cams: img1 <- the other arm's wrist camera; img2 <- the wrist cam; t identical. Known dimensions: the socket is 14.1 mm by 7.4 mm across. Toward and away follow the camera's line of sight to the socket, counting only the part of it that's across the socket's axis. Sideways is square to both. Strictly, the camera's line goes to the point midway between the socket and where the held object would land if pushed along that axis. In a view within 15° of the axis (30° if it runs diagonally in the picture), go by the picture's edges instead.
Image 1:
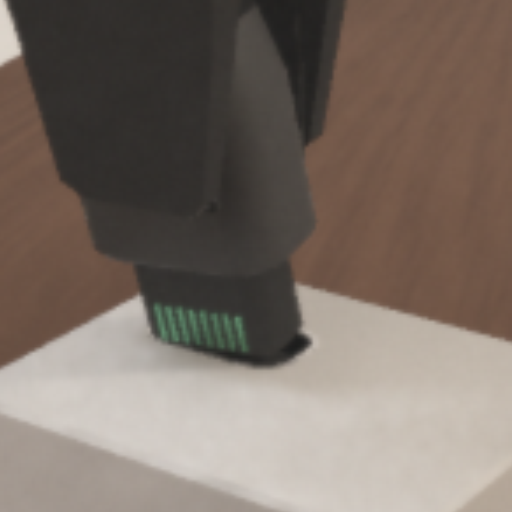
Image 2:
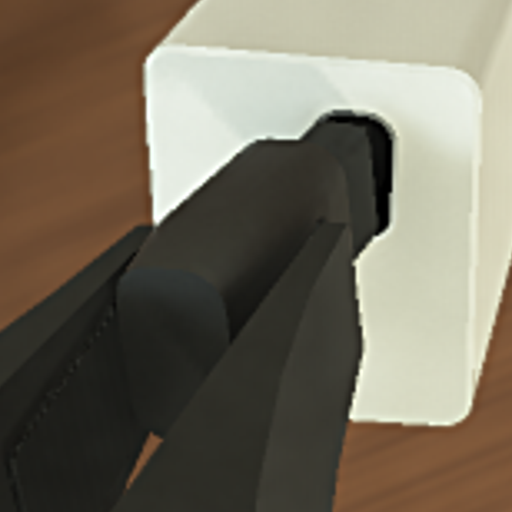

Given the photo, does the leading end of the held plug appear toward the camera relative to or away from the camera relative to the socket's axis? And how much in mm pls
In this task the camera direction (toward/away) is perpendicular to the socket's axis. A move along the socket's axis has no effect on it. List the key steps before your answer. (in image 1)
Image 1: tip at [226, 329], socket at [232, 335]
Image 2: tip at [343, 182], socket at [354, 177]
Let g be the gap along the axis, d the offset away from image 1's camera, and s the offset to the right in image 1
s ≈ -0.5 mm
In image 1 it looks 0.6 mm out along the axis: 0.9 g + 0.43 d = 0.6
In image 2 it looks 0.9 mm out along the axis: 0.58 g - 0.72 d + 0.38 s = 0.9
Solving: g = 1.0 mm, d = -0.7 mm
Answer: Toward, 0.7 mm

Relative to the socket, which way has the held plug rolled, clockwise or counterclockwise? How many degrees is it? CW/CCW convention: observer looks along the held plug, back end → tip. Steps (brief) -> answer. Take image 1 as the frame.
Across its tip, its midline runs from [162, 319] to [294, 339]
Matched to the socket, that would run from [166, 314] to [289, 344]
So it's rolled about 6° counterclockwise
Answer: Counterclockwise, 6°

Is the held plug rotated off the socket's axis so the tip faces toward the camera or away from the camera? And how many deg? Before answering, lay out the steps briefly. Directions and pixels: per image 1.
If it were straight, the held plug would be seen about 64° from end-on
It's seen about 59° from end-on
Its back end leans 64 - 59 = 5° toward the camera, so its tip points away from the camera
Answer: Away, 5°
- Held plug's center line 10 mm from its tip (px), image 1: [202, 227]
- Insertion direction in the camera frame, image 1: [0.02, 0.89, 0.45]
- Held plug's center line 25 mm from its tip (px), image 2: [206, 328]
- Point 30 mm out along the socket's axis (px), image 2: [251, 381]
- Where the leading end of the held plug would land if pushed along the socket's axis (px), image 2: [346, 177]
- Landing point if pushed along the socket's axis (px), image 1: [227, 339]
